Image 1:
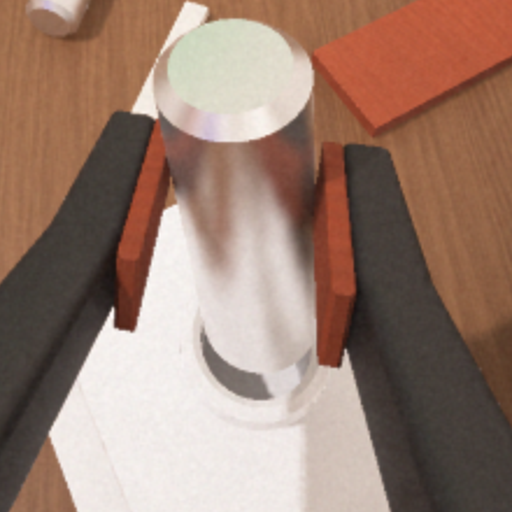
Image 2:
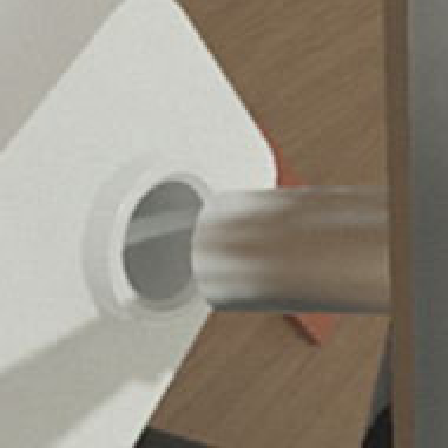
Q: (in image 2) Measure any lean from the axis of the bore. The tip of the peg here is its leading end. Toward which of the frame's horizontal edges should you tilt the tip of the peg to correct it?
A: Toward the top edge
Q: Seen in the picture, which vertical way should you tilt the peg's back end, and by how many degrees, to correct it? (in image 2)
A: Down, 10°
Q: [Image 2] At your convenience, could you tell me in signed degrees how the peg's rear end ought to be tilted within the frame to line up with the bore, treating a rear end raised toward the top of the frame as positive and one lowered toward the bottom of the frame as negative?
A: -10°
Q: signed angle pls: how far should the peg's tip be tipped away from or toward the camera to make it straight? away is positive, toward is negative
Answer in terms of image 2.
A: +2°
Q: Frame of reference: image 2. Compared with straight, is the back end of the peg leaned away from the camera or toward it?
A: Away from the camera
